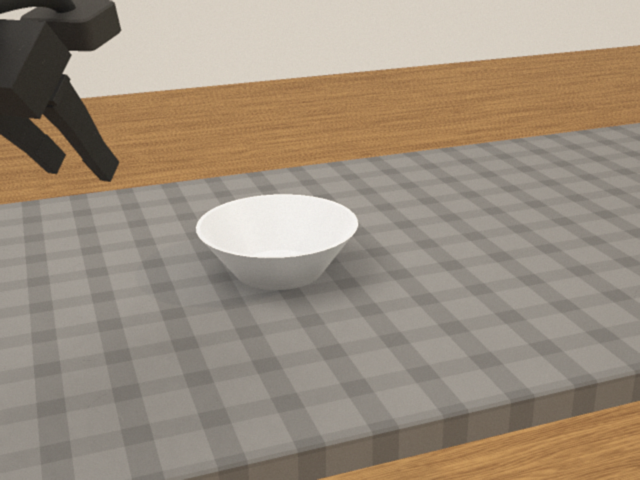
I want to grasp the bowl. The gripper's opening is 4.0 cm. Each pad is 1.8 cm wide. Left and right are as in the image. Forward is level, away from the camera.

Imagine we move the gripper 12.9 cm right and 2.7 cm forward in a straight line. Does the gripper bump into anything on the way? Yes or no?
No
